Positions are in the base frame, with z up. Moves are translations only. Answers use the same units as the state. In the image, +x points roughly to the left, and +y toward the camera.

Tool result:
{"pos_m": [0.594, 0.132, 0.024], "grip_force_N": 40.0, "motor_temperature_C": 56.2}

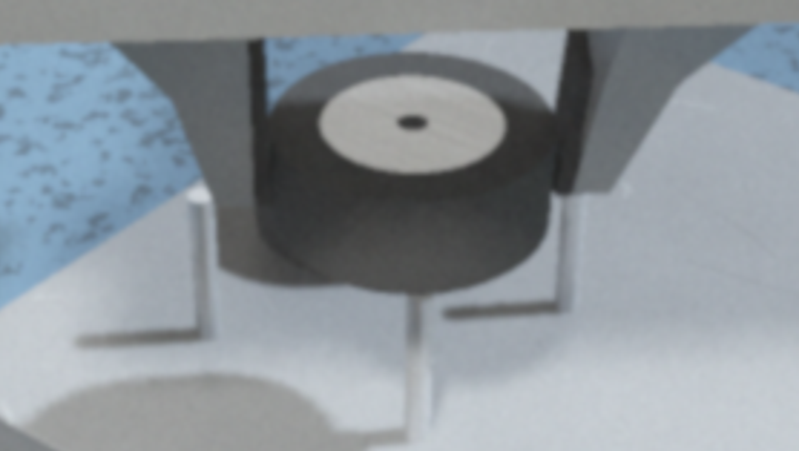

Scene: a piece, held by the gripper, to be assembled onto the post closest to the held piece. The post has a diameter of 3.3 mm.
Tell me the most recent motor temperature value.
56.2 C
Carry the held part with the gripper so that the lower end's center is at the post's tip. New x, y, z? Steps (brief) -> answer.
Now at [0.594, 0.132, 0.024]
Move by [-0.001, -0.001, -0.011]
x: 0.594 - 0.001 = 0.593
y: 0.132 - 0.001 = 0.131
z: 0.024 - 0.011 = 0.013
Final answer: [0.593, 0.131, 0.013]
